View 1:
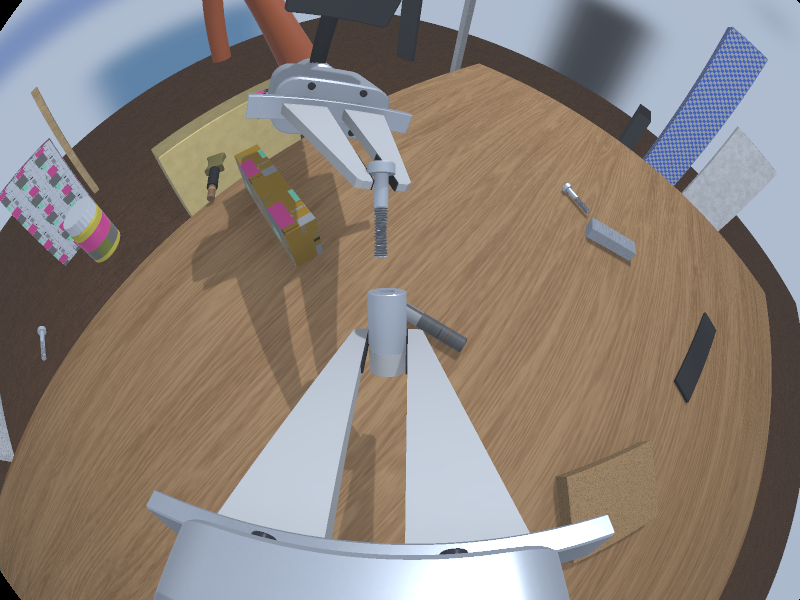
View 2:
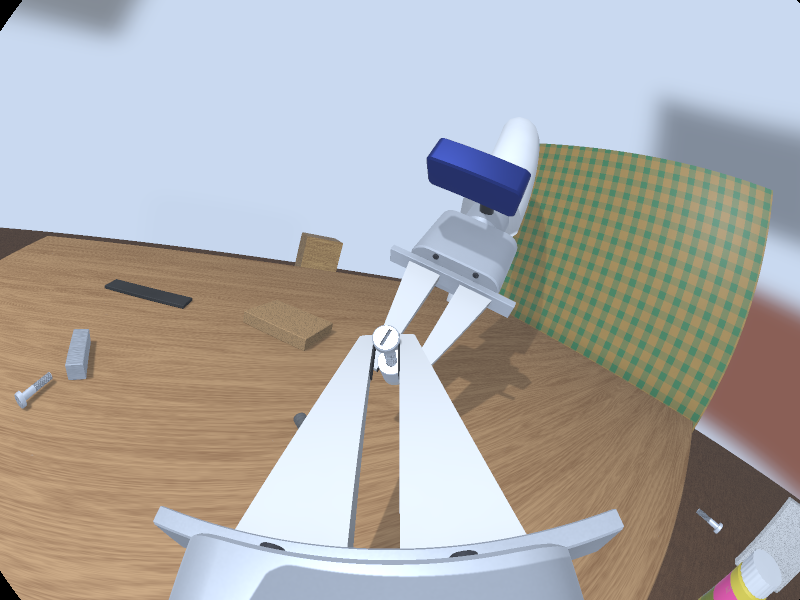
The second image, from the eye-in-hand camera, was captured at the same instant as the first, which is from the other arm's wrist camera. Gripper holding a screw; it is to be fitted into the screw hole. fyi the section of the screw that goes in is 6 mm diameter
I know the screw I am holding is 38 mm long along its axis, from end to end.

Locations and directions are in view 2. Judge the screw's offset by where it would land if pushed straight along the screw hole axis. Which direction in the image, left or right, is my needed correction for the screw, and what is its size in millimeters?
Left, 1 mm
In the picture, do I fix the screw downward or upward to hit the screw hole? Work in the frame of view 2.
Fix it upward in the picture.
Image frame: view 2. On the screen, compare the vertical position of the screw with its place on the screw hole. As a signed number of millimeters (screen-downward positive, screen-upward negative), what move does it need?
-3 mm
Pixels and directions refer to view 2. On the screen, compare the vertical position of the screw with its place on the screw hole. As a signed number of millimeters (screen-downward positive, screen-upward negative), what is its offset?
+3 mm
